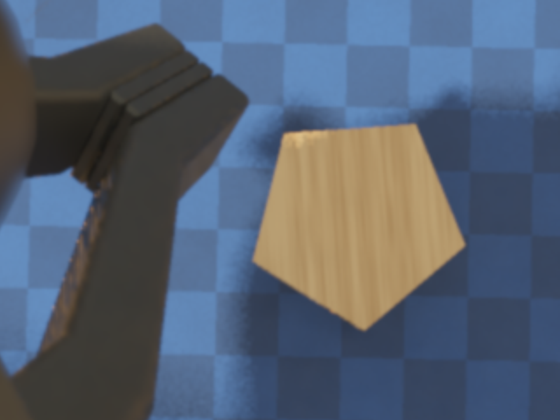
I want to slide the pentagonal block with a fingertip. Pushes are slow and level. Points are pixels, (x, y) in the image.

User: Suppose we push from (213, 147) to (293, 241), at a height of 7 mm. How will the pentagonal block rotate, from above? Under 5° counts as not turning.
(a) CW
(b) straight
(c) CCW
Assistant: c
